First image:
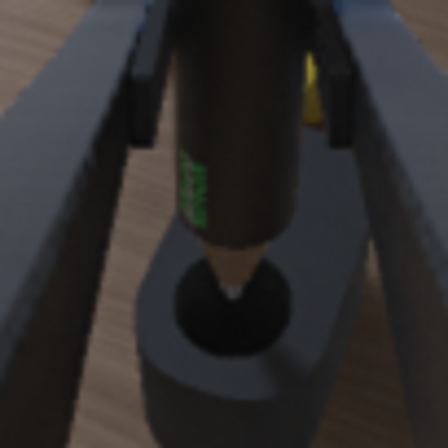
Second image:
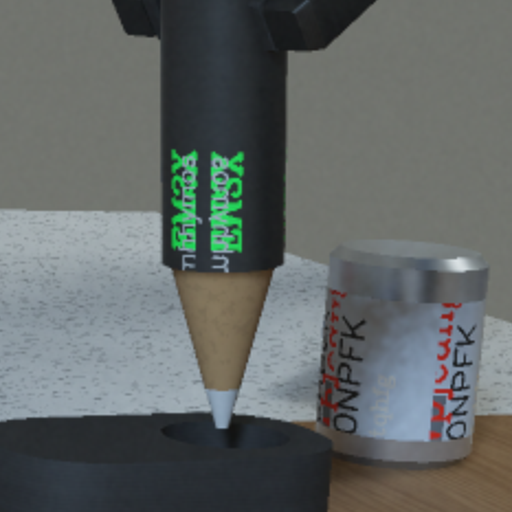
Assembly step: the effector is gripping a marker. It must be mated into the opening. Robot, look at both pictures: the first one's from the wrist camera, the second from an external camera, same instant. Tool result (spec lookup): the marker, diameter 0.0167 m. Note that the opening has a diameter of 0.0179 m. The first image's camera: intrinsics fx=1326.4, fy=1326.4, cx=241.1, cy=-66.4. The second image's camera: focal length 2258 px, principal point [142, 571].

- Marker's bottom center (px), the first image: [232, 294]
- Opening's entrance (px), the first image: [232, 302]
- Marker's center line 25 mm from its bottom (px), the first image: [236, 188]
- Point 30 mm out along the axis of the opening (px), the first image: [231, 188]
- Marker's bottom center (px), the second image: [222, 427]
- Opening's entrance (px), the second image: [225, 434]
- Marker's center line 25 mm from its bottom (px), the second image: [223, 246]
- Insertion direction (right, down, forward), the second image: [-0.06, 0.96, 0.26]
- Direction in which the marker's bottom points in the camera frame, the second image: [0.01, 0.95, 0.30]
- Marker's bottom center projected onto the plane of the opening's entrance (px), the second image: [221, 435]
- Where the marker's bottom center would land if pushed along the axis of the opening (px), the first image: [232, 297]

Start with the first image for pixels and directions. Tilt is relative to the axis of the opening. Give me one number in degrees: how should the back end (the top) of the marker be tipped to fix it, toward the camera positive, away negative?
+4°

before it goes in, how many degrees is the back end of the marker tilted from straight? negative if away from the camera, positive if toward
-4°

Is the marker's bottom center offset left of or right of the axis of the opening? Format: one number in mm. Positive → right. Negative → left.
0.0
